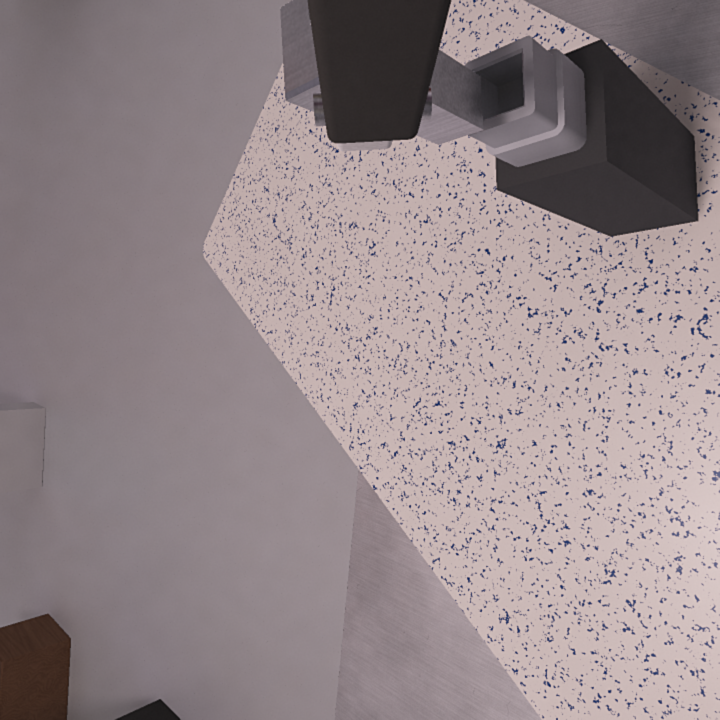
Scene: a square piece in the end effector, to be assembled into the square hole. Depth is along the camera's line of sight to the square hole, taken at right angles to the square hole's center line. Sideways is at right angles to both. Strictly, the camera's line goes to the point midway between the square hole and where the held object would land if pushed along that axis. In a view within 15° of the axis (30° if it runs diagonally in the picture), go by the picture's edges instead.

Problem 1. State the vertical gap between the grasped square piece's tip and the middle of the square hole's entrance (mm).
11.1 mm

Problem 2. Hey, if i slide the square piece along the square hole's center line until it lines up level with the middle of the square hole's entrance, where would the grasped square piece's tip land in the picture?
(480, 123)

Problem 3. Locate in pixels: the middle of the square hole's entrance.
(497, 87)

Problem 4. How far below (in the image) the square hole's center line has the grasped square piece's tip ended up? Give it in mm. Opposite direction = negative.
10.6

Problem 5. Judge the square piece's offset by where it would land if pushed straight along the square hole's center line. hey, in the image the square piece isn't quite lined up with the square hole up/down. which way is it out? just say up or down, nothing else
down

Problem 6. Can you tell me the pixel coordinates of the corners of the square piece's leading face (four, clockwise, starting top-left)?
(438, 96), (479, 79), (482, 128), (440, 142)

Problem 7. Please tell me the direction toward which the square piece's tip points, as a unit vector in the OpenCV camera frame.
[0.65, -0.04, 0.76]

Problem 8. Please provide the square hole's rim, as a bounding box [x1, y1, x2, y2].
[474, 51, 522, 121]

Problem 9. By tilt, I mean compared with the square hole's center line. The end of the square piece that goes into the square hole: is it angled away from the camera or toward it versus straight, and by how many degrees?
Away from the camera, 3°

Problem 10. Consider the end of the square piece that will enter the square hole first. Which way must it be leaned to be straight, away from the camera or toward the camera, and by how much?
Toward the camera, 3°

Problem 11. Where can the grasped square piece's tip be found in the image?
(459, 112)

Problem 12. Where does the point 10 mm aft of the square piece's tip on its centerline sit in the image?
(440, 101)

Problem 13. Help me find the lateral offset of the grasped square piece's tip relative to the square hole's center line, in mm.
10.6 mm
